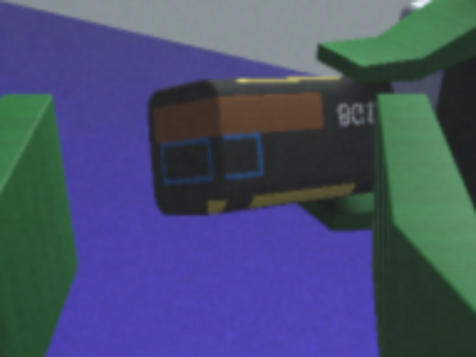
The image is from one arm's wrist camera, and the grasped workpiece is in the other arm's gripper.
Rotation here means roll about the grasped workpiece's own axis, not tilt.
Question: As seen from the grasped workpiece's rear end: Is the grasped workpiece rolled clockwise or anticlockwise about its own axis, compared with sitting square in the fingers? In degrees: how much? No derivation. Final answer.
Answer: Clockwise, 25.2°
